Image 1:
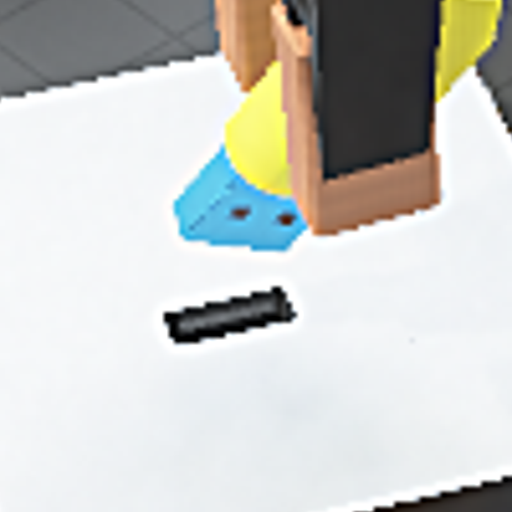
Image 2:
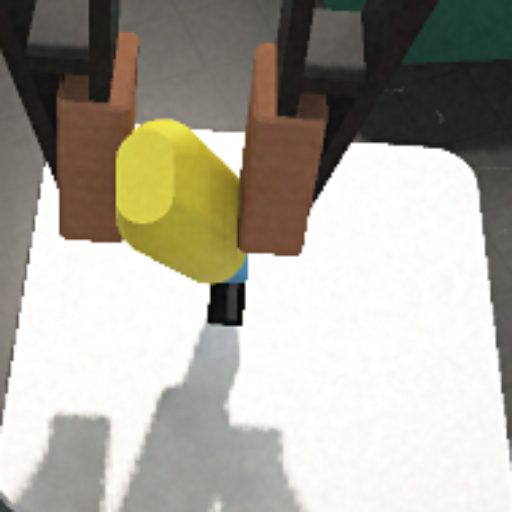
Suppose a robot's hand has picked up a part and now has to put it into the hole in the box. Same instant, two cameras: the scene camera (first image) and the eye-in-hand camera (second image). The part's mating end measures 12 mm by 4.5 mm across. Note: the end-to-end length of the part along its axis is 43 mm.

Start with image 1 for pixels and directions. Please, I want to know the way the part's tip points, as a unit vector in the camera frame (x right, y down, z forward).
[-0.56, 0.53, 0.64]
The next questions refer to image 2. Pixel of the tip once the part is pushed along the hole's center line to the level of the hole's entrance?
(225, 287)
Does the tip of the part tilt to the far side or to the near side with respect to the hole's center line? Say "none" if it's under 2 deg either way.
Far side
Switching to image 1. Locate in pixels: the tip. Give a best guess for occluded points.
(228, 229)
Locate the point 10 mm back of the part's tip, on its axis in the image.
(279, 171)
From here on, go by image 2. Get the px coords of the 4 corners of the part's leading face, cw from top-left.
(215, 196), (247, 194), (247, 282), (215, 283)
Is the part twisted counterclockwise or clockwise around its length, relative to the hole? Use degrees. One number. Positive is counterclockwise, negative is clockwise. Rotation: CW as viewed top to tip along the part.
0
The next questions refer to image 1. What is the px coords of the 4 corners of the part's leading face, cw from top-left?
(169, 204), (274, 216), (285, 255), (180, 242)
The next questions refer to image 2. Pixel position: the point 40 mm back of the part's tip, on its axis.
(151, 181)
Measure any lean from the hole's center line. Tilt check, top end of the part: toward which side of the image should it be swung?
Right
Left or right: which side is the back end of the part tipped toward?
Left
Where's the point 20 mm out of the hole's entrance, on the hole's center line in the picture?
(238, 202)
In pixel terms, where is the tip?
(231, 238)
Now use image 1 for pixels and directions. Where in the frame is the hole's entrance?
(229, 316)
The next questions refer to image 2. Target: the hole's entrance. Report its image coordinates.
(227, 287)
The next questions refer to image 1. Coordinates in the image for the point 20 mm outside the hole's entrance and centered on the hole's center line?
(225, 163)
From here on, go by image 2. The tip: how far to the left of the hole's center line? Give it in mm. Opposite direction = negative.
0.3
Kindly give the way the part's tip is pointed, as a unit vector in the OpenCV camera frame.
[0.22, 0.27, 0.94]
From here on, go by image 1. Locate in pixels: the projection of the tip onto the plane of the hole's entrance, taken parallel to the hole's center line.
(230, 318)
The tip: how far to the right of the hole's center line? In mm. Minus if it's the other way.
0.1
